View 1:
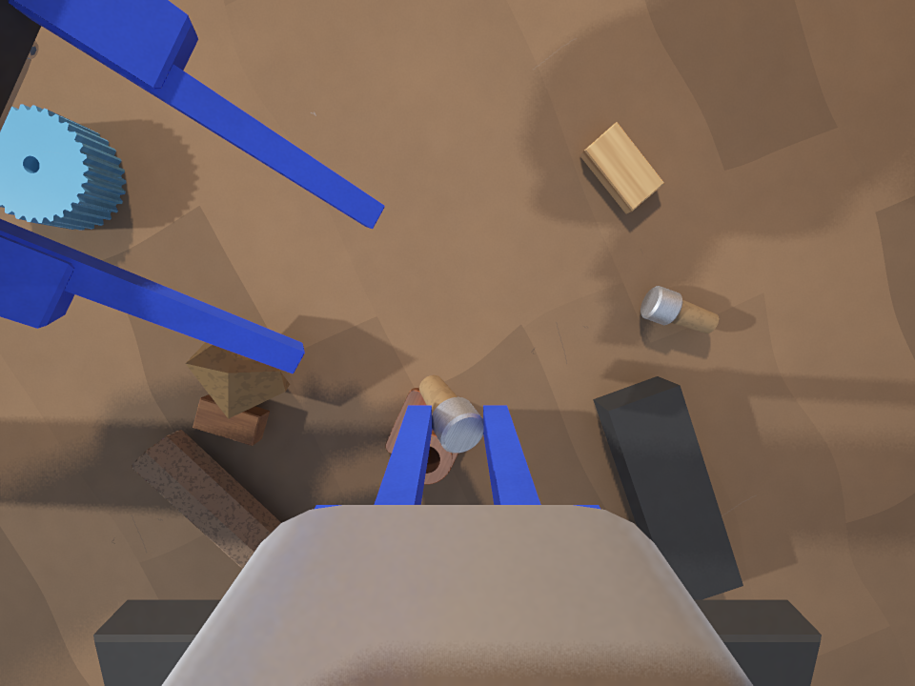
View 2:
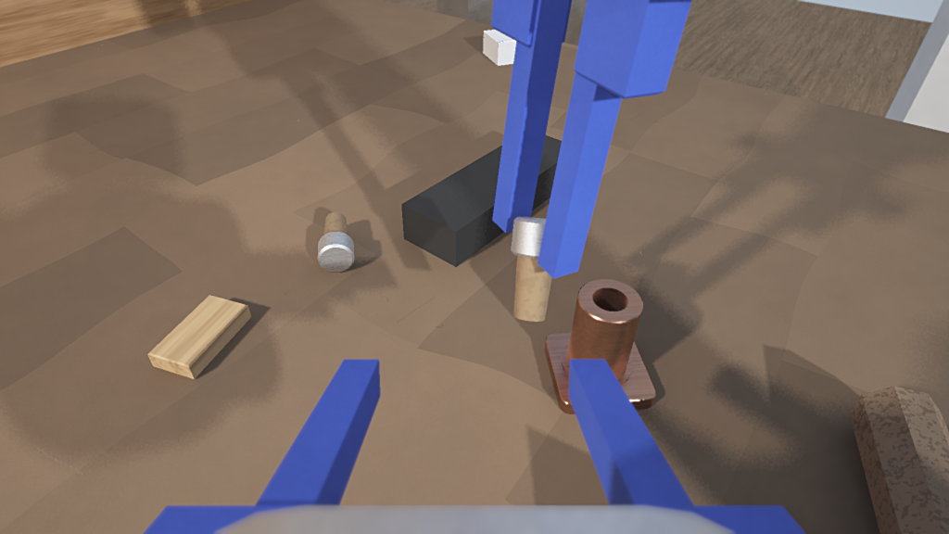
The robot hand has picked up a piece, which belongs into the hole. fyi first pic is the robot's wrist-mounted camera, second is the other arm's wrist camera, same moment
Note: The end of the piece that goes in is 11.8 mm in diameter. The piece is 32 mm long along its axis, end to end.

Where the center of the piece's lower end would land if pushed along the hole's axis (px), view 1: (431, 383)
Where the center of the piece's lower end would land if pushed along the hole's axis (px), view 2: (528, 326)
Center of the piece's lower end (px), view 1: (431, 386)

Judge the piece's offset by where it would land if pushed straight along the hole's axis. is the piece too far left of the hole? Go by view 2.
yes

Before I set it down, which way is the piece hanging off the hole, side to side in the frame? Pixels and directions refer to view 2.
Left
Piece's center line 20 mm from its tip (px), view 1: (450, 414)
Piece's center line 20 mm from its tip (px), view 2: (536, 256)
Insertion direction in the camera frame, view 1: [0.00, -0.12, 0.99]
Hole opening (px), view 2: (610, 299)
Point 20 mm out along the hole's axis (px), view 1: (421, 481)
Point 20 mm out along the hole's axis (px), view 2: (620, 254)
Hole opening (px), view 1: (425, 459)
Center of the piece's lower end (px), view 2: (529, 317)

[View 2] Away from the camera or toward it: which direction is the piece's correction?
Away from the camera.

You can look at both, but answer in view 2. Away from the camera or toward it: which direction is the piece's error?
Toward the camera.
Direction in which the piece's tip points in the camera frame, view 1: [-0.41, -0.43, 0.81]
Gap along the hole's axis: 4.2 mm

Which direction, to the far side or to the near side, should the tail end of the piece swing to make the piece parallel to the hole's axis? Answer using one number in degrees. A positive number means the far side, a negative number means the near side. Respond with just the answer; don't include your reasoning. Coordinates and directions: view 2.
-31

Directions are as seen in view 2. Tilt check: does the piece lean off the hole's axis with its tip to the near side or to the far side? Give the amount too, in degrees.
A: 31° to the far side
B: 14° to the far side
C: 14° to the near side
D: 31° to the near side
D

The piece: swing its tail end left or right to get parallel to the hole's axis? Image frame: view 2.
Right

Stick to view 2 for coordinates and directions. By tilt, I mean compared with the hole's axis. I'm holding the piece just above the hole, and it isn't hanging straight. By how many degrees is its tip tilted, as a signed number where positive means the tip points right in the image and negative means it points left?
3°

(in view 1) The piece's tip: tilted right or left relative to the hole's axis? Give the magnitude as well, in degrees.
28° left

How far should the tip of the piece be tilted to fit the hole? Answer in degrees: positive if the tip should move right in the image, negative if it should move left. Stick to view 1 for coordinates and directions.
+28°
